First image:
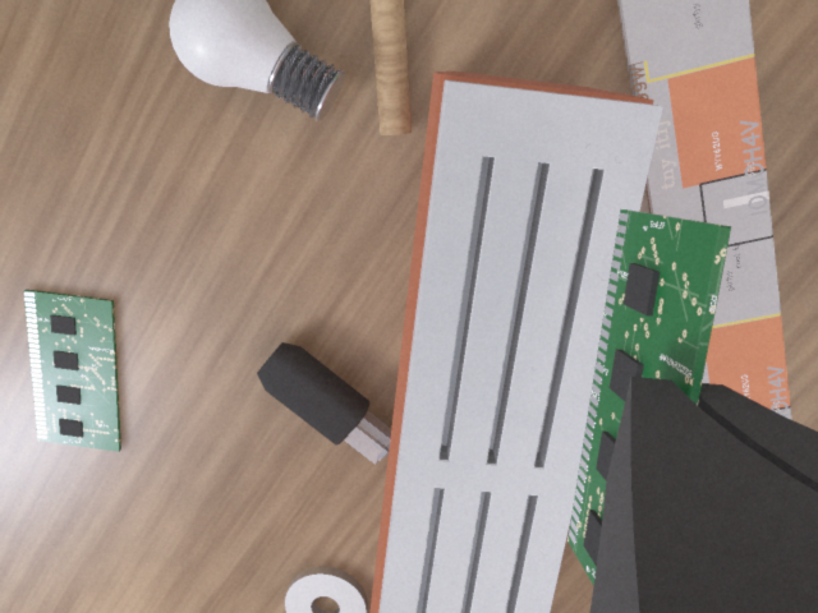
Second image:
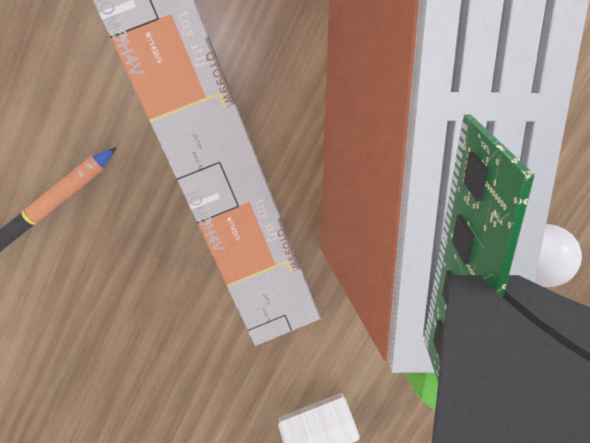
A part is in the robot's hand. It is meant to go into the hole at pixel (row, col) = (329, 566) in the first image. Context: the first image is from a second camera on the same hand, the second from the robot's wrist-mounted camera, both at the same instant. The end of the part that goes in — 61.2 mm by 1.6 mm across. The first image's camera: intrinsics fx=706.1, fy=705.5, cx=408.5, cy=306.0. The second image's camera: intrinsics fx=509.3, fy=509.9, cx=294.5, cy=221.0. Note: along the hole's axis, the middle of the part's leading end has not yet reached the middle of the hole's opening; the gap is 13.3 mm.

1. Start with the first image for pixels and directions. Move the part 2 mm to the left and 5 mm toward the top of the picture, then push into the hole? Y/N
No. Tilt the part's back end 3° to the left and 8° toward the bottom of the picture, pivoting on its leading end. Then make that move, and push it straight in.
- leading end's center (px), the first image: [596, 382]
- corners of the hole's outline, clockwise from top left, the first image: [592, 171], [604, 173], [544, 466], [534, 465]
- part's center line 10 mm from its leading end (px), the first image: [617, 401]
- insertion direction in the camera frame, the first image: [-0.03, -0.33, 0.94]
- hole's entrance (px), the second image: [437, 237]
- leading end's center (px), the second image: [444, 239]
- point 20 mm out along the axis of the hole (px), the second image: [463, 269]
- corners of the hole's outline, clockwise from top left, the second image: [447, 123], [455, 123], [430, 336], [422, 336]
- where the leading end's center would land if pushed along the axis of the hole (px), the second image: [428, 221]
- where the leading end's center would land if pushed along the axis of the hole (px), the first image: [577, 352]
